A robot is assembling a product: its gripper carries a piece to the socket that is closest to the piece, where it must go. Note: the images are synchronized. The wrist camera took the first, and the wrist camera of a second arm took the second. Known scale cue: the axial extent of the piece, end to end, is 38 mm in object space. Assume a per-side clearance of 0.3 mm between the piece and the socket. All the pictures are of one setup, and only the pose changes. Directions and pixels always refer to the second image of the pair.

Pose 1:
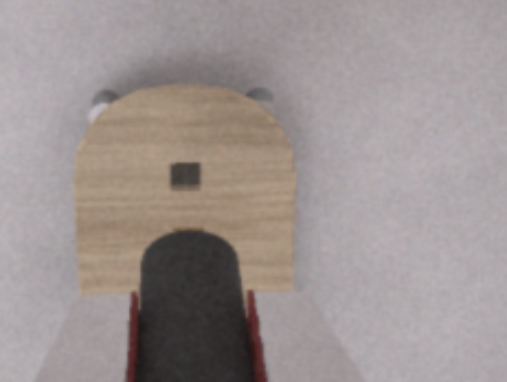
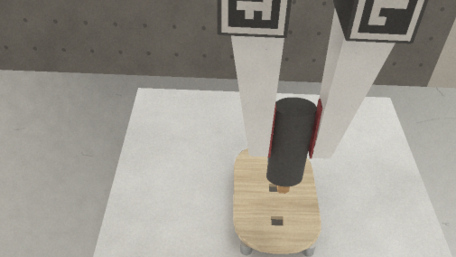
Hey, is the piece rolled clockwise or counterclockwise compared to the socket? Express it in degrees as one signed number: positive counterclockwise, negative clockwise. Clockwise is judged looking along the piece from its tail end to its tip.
0
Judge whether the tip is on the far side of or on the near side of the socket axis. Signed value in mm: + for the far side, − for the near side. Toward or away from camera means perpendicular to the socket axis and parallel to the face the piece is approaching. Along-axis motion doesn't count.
0.0
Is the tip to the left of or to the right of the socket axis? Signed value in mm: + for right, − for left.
0.0
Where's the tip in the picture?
(282, 191)
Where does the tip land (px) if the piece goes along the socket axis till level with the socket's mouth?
(277, 220)

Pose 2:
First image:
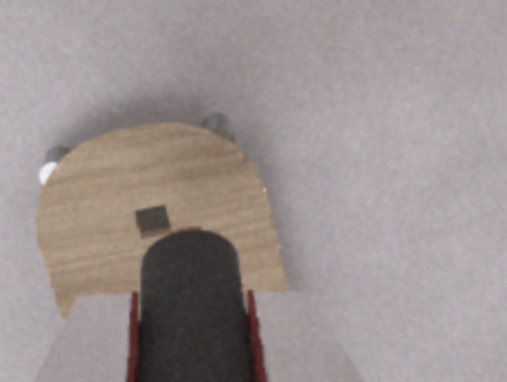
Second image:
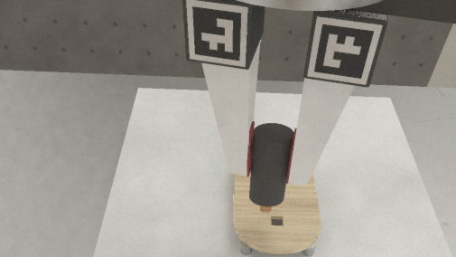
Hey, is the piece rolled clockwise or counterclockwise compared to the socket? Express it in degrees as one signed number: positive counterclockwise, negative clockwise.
-2
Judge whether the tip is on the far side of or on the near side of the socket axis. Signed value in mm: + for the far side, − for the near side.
-2.2
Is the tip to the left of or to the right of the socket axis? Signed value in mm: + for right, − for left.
-5.5
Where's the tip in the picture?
(265, 210)
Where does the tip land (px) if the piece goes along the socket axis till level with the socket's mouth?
(263, 223)

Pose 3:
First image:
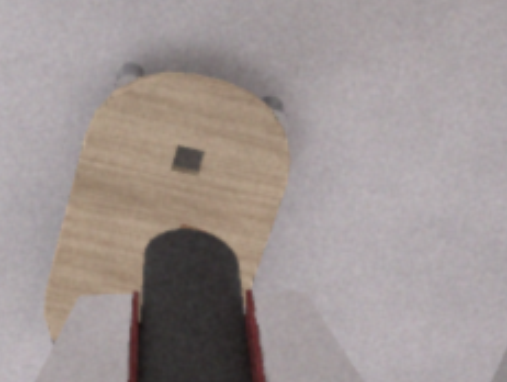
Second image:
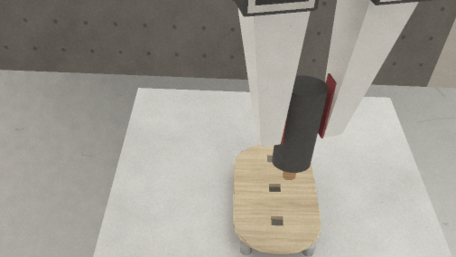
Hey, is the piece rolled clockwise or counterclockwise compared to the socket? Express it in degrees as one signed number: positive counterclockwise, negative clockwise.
-5
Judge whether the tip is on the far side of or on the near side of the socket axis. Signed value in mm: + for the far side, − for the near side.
-2.6
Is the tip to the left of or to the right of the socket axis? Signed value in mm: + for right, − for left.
1.4
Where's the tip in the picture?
(288, 177)
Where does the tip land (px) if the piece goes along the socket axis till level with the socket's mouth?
(279, 226)
